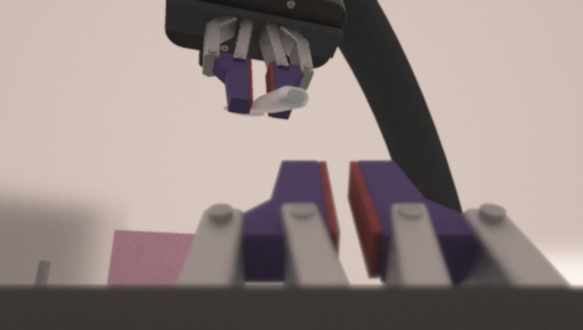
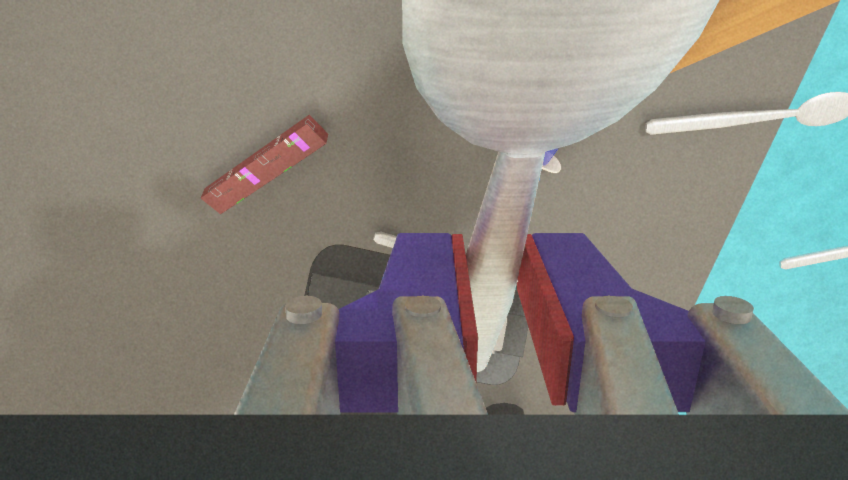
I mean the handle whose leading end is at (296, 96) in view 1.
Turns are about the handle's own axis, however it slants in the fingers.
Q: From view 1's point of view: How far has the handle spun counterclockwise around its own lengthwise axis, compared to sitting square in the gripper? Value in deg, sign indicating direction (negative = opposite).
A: -2
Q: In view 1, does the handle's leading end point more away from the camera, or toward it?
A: Toward
